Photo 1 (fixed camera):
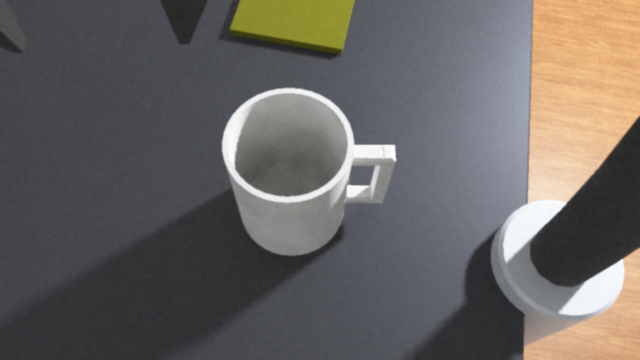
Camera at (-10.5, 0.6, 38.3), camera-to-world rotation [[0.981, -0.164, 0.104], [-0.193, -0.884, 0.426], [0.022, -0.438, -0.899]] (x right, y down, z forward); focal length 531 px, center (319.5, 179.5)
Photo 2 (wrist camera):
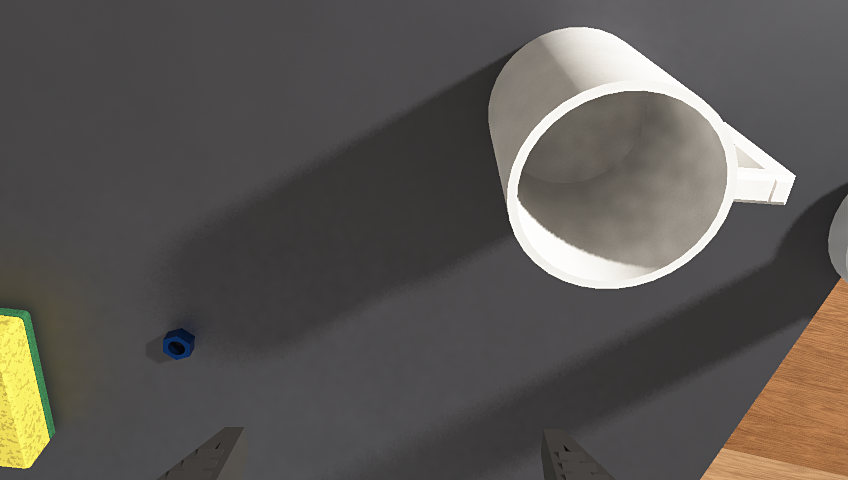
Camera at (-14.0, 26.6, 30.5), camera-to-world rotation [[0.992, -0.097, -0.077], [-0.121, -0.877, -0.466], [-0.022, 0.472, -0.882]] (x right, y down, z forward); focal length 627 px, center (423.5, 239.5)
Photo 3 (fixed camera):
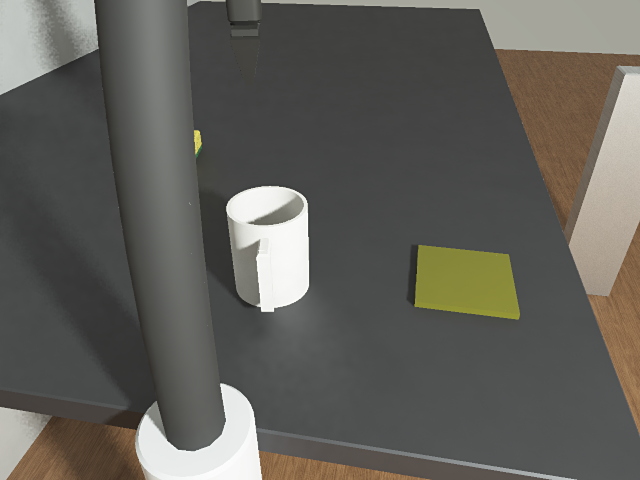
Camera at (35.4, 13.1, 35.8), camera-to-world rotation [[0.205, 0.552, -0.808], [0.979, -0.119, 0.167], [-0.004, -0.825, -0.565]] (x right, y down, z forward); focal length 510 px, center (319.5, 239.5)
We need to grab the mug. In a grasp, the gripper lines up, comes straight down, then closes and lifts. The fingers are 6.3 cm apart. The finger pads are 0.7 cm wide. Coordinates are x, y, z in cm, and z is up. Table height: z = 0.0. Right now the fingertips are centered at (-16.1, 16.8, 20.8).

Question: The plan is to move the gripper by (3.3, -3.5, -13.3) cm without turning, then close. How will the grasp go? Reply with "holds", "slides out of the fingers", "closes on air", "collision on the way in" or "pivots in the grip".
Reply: collision on the way in
